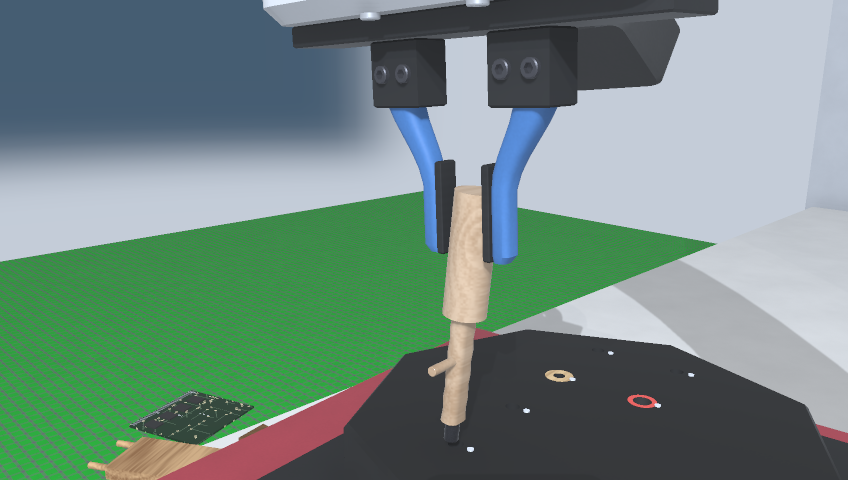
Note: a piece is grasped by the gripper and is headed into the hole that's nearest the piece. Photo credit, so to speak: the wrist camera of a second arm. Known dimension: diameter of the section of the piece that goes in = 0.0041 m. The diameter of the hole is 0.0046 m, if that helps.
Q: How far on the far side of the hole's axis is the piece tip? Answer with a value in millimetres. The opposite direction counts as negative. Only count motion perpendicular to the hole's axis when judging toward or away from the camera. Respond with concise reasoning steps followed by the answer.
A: Leading end at [450, 438], hole at [455, 443]
Gap along the axis ≈ 3.1 mm
Pushed straight in, it lands at [450, 448]
Its miss has a component of 5.1 px towards the camera
Scale that way ≈ 1.83 px/mm
Offset = 5.1 / 1.83 = 2.8 mm
So: -2.8
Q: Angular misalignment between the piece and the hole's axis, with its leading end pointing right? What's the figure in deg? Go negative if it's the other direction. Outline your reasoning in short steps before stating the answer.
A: Leading end at [450, 438]
50 mm back along its center line: [469, 270]
If it were straight, that would be at [454, 267]
The difference has a component of 15.2 px right
At about 3.82 px/mm, that's 15.2 / 3.82 = 4.0 mm
Its top leans asin(4.0 / 50) = 5° that way, so its leading end points left
So: -5
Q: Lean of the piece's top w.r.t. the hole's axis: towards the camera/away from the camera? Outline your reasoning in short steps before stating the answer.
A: If it were straight, the piece would be seen about 61° from end-on
It's seen about 59° from end-on
Its top leans 61 - 59 = 2° towards the camera, so its leading end points away from the camera
So: towards
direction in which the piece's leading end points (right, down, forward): [-0.08, 0.96, 0.28]
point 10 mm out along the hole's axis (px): [456, 411]
